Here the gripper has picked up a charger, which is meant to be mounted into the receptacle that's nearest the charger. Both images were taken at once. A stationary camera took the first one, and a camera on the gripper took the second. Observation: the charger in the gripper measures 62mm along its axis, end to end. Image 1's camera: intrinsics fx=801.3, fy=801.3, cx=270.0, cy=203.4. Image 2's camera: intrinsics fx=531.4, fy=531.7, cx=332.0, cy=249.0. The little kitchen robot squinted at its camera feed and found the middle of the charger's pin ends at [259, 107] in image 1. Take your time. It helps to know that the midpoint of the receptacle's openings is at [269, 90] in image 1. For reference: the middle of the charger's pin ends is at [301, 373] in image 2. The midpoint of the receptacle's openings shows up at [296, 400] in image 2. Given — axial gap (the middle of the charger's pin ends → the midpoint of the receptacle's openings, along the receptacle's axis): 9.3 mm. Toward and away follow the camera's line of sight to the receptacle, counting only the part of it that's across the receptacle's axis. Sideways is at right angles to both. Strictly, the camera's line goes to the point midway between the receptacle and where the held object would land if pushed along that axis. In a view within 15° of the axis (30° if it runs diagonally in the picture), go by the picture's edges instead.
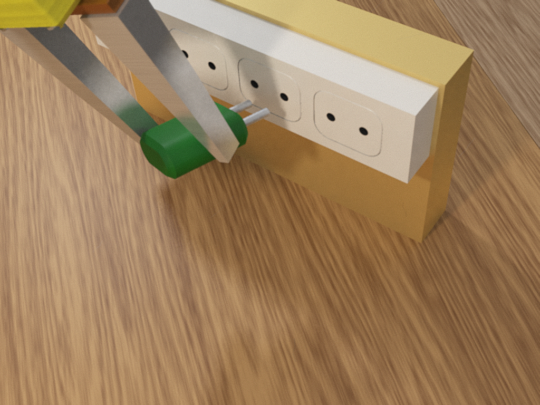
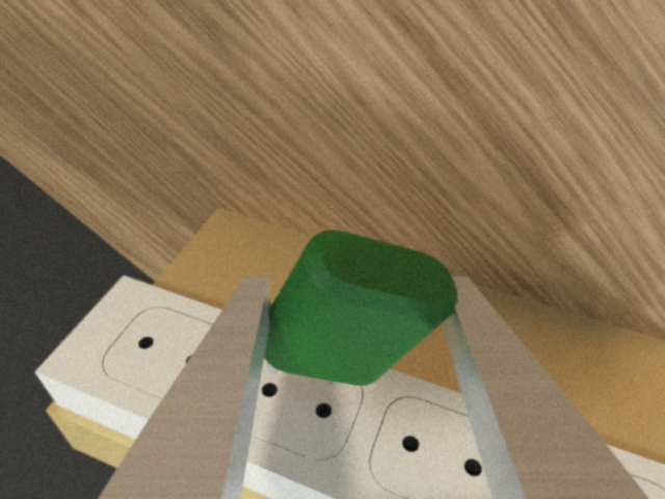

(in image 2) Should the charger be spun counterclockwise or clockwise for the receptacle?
Clockwise
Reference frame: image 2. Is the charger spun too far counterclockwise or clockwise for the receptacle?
Counterclockwise
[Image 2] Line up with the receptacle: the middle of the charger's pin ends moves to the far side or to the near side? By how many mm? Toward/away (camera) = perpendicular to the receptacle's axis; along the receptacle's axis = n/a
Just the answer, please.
Near side, 4 mm
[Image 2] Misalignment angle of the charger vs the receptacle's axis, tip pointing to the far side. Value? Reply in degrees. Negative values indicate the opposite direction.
10
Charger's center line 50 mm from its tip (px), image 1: [175, 147]
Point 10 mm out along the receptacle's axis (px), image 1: [258, 101]
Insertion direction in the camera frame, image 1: [0.58, -0.64, 0.51]
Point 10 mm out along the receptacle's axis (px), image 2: [295, 383]
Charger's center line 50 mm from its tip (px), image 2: [367, 295]
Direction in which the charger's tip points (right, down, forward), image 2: [-0.36, 0.55, 0.75]
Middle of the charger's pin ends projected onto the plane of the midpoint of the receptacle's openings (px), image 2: [301, 388]
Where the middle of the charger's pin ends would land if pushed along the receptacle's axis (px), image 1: [269, 96]
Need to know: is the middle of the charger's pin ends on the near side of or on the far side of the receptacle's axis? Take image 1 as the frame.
Far side
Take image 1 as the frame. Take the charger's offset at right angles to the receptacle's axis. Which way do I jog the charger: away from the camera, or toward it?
toward
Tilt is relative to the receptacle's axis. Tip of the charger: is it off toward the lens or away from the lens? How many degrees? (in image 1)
Toward the lens, 13°
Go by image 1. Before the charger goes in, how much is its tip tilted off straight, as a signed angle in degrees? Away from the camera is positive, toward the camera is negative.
-13°
